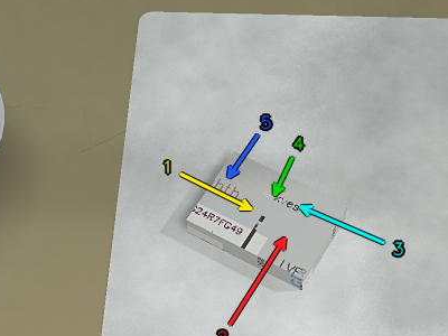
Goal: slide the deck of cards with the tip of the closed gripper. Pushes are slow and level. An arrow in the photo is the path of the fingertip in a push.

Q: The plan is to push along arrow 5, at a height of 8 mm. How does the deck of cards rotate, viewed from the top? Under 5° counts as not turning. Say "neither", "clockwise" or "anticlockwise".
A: anticlockwise
